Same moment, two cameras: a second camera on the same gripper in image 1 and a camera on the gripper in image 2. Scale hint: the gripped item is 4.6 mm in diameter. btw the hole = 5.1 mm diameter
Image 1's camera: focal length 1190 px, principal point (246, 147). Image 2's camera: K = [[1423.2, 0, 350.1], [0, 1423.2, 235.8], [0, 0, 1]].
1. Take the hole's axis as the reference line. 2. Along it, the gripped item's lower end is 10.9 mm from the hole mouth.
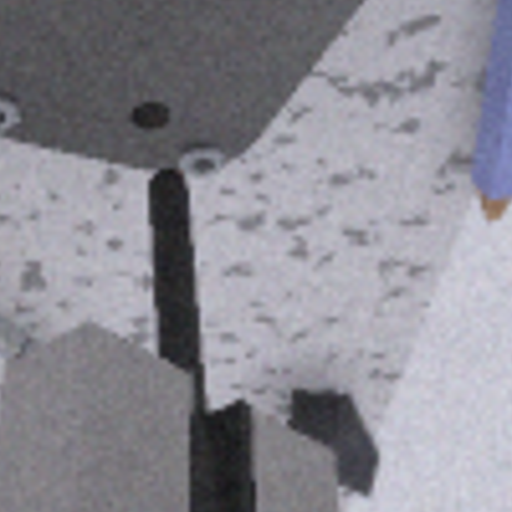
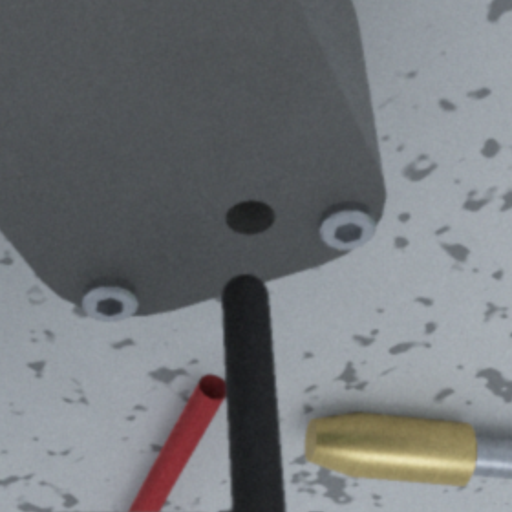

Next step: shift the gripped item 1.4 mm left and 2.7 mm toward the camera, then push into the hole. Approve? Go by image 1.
No. That move goes the wrong way. Shift the gripped item 1.4 mm left and 2.7 mm away from the camera. Then guide it straight in.
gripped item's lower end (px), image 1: (166, 172)
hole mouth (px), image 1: (151, 116)
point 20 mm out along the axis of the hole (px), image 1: (160, 253)
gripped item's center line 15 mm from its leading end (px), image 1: (175, 284)
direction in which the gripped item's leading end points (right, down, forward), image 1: [-0.10, -0.78, 0.62]
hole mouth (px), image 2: (250, 217)
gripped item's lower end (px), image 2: (244, 280)
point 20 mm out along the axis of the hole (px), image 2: (261, 373)
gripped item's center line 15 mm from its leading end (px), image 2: (252, 407)
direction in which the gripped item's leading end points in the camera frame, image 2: [-0.10, -0.73, 0.67]
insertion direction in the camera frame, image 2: [-0.10, -0.73, 0.67]
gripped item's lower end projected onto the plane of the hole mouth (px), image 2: (239, 198)
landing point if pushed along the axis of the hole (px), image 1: (161, 100)
